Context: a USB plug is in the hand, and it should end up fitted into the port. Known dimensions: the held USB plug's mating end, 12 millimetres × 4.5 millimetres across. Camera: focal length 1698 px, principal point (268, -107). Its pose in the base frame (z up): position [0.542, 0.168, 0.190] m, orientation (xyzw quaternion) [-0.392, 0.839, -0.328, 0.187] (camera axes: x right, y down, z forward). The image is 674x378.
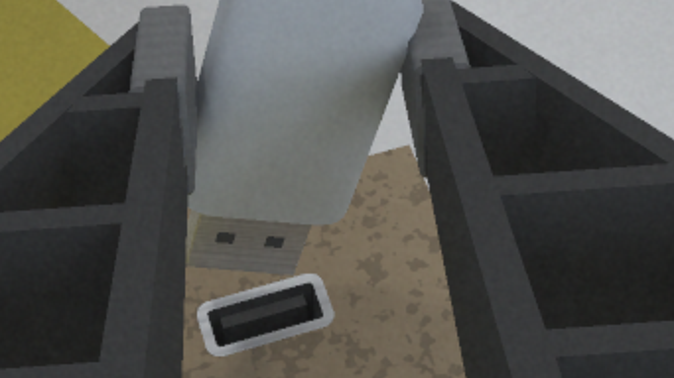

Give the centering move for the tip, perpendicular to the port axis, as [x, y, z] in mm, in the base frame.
[-3.8, -0.1, 0.0]
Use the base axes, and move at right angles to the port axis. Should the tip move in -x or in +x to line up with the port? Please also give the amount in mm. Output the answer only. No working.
-x, 3.8 mm
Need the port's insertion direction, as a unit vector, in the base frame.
[0.00, 0.00, -1.00]
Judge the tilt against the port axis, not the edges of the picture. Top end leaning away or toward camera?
away
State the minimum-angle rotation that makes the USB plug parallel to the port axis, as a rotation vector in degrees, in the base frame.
[-15, 6, 0]
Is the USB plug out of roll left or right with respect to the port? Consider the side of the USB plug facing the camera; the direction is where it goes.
Left
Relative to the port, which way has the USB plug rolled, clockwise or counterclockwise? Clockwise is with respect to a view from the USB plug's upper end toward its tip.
Clockwise
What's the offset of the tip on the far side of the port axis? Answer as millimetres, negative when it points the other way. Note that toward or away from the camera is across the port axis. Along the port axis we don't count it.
3.2
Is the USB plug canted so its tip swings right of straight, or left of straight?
Left
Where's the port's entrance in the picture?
(265, 314)
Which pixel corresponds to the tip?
(238, 255)
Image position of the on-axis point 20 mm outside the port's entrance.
(253, 212)
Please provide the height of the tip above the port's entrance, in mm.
7.5 mm
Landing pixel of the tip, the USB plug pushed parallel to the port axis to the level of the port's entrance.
(243, 291)
